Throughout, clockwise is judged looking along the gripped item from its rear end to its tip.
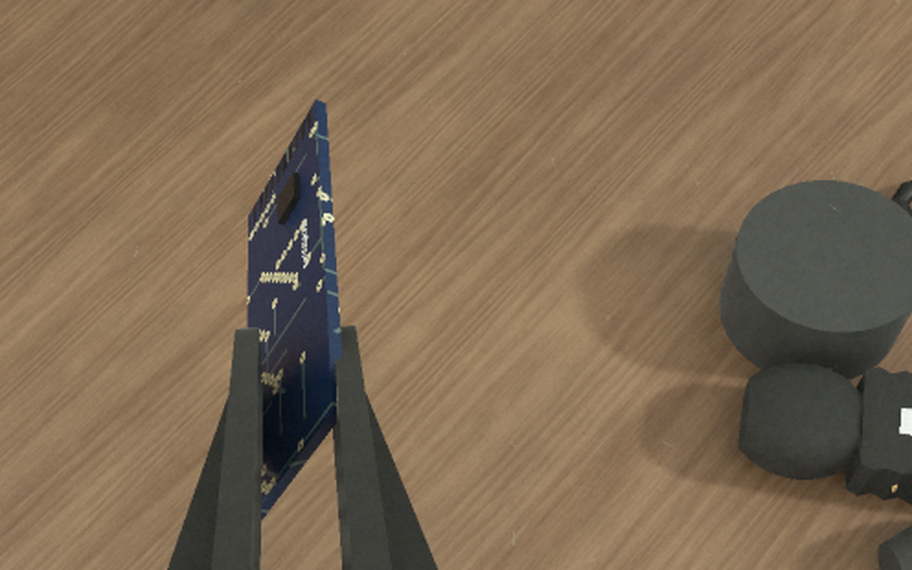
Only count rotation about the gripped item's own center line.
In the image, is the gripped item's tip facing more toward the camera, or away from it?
away
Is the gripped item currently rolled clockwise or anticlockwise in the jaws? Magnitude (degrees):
clockwise, 27°
